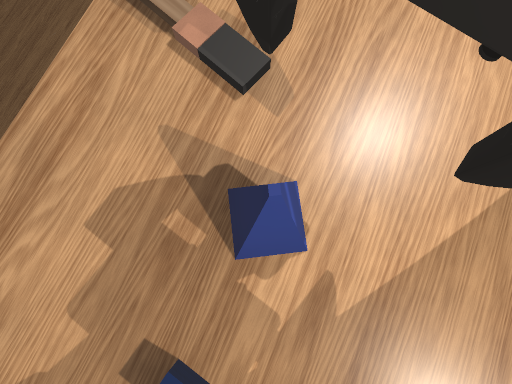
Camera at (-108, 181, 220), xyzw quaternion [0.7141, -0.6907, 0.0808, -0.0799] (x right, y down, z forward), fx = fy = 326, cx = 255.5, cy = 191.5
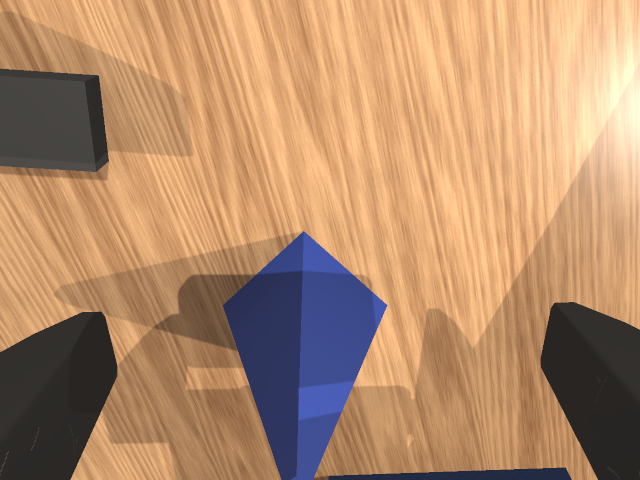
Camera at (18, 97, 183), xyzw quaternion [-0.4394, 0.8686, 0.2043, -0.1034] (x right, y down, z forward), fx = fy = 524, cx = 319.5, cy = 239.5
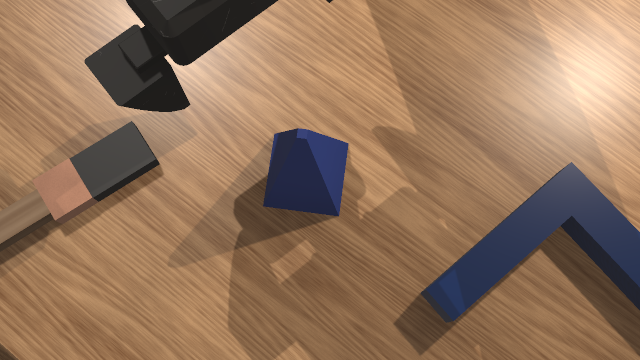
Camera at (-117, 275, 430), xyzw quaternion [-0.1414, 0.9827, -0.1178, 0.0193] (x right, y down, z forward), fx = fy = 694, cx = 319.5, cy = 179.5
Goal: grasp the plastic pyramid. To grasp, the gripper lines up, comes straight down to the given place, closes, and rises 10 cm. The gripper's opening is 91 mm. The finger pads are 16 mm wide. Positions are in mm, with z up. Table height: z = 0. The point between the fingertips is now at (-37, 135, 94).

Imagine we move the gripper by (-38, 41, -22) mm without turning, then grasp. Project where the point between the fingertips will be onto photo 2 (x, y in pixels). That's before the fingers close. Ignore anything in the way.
(291, 443)

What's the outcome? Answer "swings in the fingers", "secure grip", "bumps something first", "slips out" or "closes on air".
secure grip

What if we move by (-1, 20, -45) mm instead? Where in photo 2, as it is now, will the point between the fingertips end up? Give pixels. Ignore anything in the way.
(273, 279)

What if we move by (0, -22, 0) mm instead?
(416, 285)
